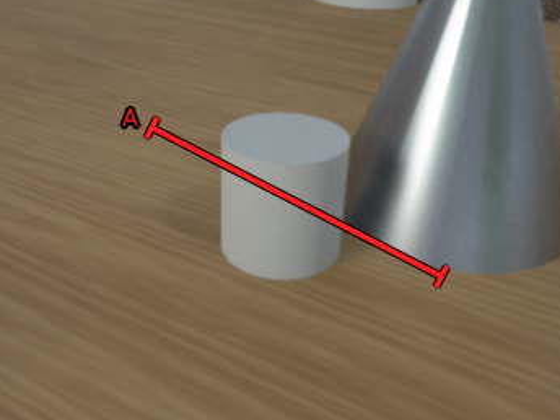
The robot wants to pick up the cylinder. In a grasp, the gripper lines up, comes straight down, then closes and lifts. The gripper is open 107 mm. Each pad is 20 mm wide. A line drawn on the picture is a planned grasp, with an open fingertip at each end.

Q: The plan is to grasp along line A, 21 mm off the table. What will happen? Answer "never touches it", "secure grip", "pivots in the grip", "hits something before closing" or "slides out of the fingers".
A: secure grip
